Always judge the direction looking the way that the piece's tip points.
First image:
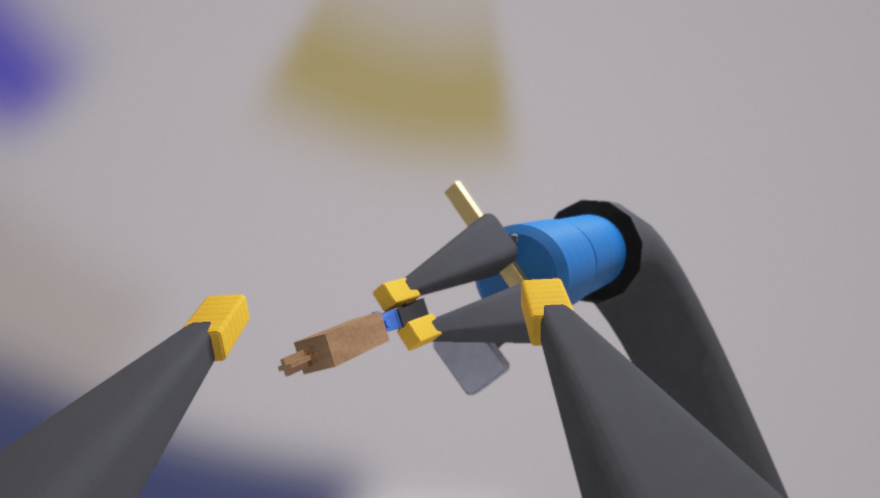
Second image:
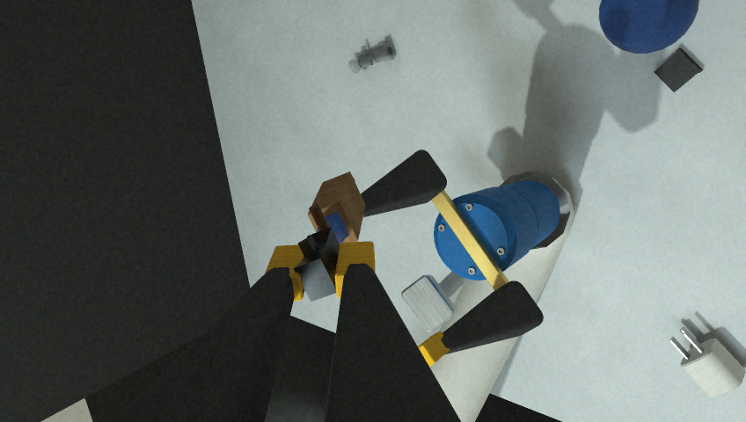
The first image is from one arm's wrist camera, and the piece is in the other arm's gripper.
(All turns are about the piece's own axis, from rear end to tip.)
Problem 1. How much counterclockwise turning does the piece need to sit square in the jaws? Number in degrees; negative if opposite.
-20

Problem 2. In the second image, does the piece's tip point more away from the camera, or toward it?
away

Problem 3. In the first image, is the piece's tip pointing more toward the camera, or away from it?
toward

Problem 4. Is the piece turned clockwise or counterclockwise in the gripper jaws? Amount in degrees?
20° counterclockwise
